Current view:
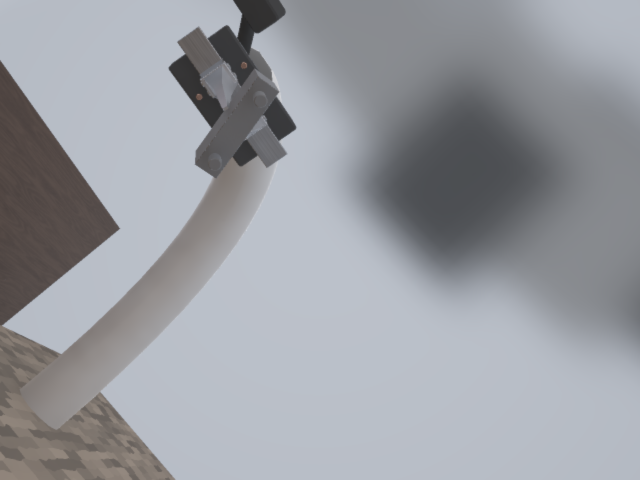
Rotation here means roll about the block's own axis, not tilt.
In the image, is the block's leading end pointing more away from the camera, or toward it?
toward
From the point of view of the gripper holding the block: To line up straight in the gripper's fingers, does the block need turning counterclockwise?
yes
